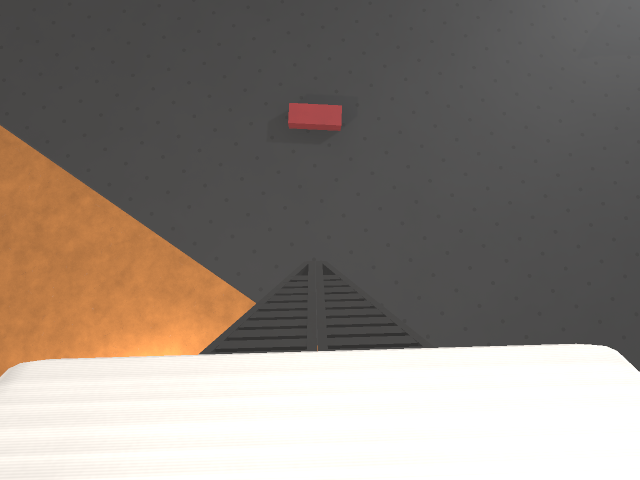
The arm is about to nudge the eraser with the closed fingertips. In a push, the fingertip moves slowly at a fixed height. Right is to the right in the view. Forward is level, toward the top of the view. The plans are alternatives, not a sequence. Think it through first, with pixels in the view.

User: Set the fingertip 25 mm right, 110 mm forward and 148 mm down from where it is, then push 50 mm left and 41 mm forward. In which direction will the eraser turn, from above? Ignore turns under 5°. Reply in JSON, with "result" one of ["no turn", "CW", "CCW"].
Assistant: Center of mass: (315, 117)
Path: (342, 158) to (289, 116)
Looking along the push, its line passes 16 mm left of the center of mass.
Pushing on the left turns it clockwise.
Answer: {"result": "CW"}

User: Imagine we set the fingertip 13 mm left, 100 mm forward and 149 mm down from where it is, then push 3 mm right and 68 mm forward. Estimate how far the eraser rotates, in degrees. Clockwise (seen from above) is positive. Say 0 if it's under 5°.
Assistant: Center of mass: (315, 117)
Path: (302, 168) to (305, 99)
Looking along the push, its line passes 10 mm left of the center of mass.
Pushing on the left turns it clockwise.
Answer: 56
